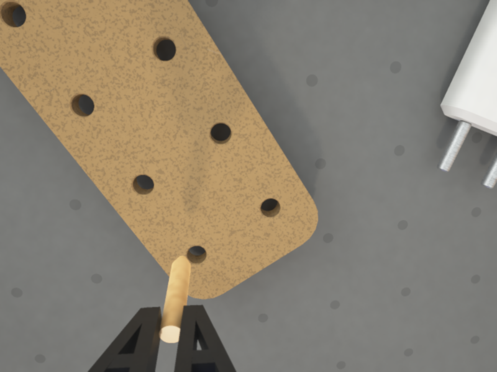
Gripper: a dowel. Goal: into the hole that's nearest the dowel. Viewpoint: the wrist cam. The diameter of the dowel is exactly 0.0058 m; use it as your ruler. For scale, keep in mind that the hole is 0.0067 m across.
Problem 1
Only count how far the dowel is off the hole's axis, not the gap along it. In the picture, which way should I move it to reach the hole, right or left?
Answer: right
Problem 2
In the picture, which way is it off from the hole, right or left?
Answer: left
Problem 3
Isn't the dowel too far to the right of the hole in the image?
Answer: No
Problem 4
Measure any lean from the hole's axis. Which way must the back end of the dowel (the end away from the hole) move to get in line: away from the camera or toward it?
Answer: Toward it
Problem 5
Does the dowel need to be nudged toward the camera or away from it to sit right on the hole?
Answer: Away from it
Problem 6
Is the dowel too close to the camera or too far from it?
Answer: Too close
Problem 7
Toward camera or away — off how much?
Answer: 3 mm toward the camera.
